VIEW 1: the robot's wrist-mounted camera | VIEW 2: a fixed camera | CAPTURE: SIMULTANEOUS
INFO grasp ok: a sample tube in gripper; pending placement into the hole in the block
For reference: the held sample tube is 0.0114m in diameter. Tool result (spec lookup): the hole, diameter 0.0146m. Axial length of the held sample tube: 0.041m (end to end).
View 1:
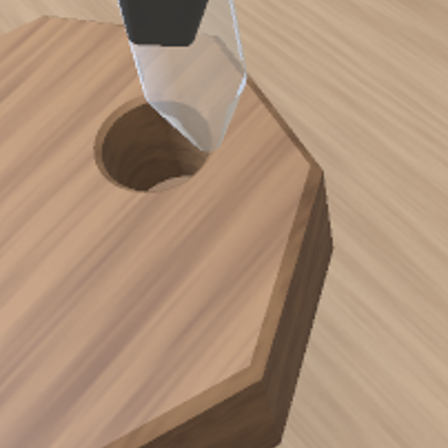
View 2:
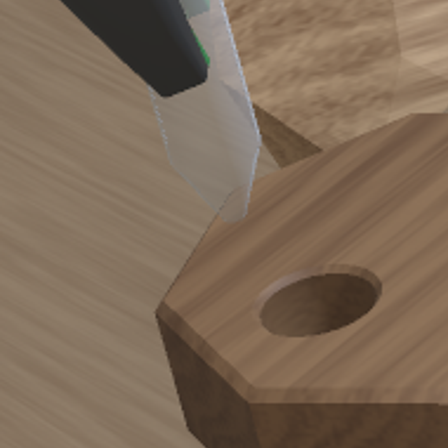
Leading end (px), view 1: x=209, y=142
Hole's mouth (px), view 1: x=155, y=140
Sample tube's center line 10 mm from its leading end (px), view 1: x=195, y=81
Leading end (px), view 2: x=234, y=216
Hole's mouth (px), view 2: x=316, y=299
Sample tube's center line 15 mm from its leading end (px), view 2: x=205, y=116
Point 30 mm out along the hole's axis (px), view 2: x=263, y=88
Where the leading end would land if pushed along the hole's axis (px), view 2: x=250, y=277
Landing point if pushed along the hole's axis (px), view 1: x=221, y=187

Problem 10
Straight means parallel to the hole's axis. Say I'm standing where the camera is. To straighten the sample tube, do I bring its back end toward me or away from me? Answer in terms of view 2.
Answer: Away

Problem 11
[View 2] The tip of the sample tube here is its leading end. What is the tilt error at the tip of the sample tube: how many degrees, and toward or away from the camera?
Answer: 4° away from the camera

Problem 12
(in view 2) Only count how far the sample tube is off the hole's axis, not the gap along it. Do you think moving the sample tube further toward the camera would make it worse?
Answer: No

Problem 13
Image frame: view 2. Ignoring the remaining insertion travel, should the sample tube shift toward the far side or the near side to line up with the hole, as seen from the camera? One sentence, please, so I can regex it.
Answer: It should shift toward the near side.

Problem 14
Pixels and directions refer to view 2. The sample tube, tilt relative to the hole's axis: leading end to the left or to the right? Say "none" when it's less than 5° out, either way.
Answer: none

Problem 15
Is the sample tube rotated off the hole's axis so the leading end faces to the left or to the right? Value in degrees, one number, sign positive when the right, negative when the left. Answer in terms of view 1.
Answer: -1

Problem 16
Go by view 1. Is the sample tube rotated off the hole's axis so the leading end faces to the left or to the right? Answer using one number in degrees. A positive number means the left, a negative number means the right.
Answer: 1
